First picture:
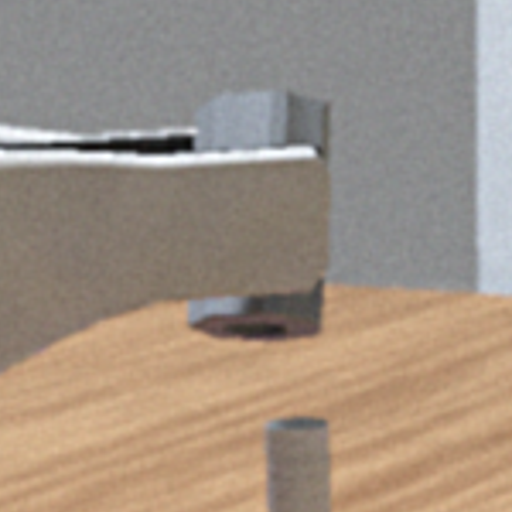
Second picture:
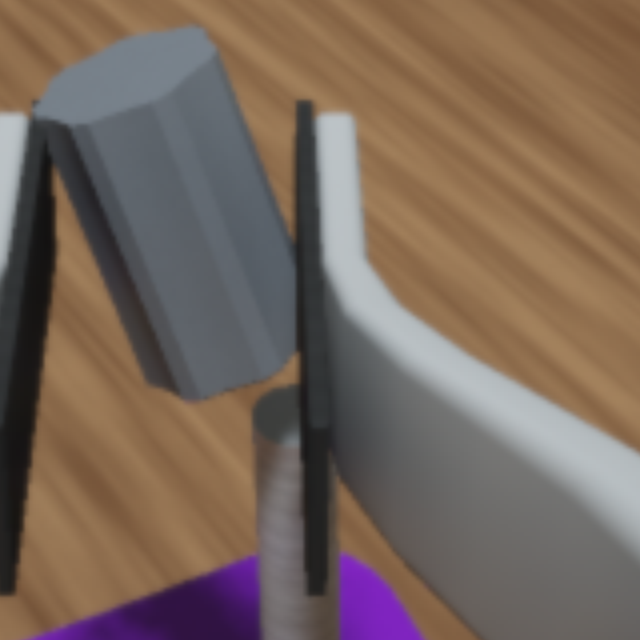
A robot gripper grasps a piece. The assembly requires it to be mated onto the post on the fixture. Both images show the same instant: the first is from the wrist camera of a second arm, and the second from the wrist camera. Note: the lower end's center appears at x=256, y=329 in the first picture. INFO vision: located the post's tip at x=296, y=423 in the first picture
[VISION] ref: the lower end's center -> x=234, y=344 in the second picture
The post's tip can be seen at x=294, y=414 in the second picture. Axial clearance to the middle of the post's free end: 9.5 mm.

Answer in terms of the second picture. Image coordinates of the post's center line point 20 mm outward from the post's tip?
x=288, y=211
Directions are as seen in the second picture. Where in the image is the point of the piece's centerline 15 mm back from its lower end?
x=164, y=172
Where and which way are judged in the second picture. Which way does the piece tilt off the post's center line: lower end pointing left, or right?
Right
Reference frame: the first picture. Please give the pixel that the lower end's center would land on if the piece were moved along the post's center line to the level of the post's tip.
x=259, y=418
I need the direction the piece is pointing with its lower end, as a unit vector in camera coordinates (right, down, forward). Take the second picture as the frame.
[0.34, 0.91, 0.25]
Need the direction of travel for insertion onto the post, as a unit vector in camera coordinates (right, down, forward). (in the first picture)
[0.07, 0.97, 0.24]
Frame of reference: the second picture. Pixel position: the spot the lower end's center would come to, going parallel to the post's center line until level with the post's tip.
x=238, y=438
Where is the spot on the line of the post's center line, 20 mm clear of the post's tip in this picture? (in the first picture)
x=291, y=230
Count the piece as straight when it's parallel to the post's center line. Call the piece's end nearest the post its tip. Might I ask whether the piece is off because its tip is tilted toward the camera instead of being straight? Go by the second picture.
Yes
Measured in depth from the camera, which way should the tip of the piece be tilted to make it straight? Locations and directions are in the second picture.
Away from the camera
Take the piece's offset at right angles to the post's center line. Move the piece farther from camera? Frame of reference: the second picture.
Yes
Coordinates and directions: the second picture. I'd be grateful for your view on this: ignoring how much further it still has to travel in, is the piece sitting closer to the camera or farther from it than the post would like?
closer
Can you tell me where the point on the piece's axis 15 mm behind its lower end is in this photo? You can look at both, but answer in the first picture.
x=261, y=188
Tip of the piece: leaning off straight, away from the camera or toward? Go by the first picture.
Toward
